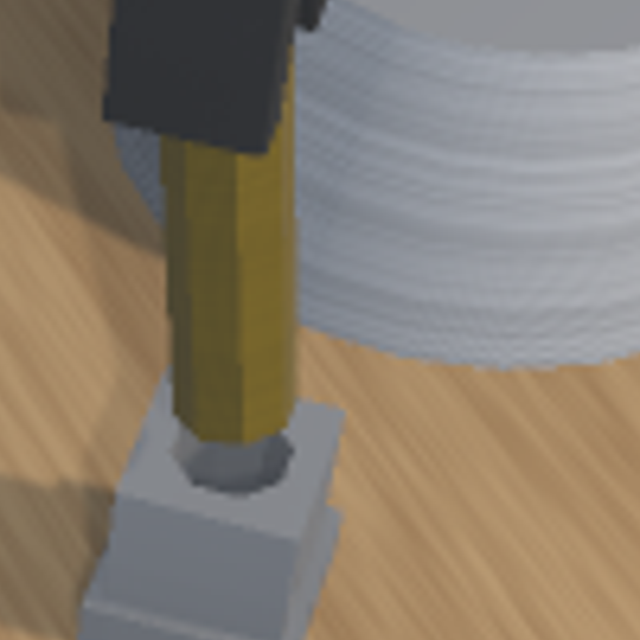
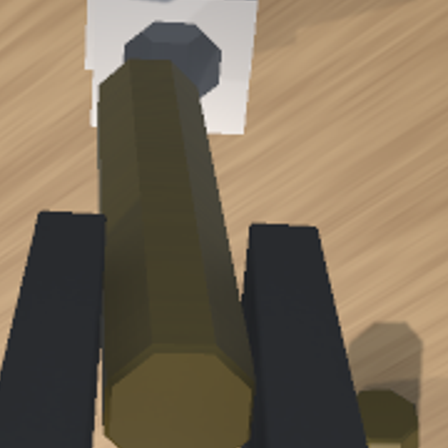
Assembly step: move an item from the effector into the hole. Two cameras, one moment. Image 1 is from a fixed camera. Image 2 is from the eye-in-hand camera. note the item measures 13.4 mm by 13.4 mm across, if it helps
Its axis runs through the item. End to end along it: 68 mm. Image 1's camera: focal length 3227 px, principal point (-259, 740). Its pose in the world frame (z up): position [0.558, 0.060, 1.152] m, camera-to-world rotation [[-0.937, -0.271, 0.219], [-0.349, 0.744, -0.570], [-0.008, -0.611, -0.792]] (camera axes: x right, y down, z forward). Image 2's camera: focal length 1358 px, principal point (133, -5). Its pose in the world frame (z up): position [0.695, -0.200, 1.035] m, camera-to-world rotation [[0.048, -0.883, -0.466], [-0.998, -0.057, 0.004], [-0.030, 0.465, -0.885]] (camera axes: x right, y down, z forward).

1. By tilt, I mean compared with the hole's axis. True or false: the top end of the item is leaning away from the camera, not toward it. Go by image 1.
True
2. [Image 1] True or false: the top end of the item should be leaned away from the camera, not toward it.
False
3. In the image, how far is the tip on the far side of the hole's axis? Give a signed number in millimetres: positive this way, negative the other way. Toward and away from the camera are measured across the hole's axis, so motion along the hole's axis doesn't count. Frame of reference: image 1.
-3.3
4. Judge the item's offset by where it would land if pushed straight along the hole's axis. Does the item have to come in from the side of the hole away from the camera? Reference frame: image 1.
No
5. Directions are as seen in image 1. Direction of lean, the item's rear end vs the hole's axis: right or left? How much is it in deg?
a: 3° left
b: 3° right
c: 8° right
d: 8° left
d
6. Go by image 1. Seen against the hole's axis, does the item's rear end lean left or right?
left
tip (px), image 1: (235, 408)
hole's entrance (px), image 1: (231, 450)
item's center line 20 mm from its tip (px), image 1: (231, 272)
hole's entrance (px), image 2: (171, 64)
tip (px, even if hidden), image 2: (147, 103)
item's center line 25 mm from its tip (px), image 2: (156, 189)
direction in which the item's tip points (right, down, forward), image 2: [-0.03, -0.33, 0.94]
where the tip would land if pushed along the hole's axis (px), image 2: (148, 64)
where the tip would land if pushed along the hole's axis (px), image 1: (225, 470)
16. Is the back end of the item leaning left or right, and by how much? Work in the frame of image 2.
Right, 4°
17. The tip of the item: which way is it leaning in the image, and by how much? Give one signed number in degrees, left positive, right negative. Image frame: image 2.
4°
